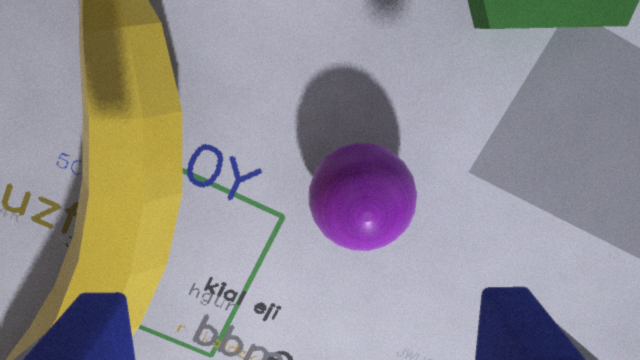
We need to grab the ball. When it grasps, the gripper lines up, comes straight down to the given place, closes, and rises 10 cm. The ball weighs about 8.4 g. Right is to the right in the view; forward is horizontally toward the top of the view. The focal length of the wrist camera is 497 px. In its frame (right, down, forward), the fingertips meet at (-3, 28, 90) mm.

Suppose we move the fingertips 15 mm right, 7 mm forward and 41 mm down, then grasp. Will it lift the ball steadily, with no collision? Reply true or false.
false

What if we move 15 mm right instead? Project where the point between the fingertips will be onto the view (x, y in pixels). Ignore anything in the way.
(385, 336)
